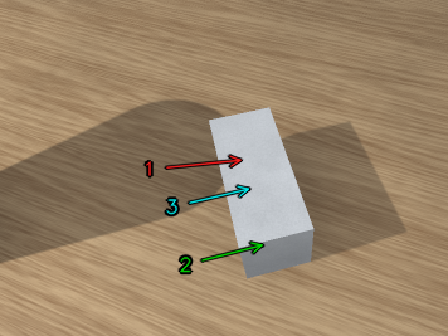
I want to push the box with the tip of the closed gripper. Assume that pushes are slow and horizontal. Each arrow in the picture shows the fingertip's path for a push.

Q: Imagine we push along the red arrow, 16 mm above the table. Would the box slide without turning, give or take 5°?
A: No.
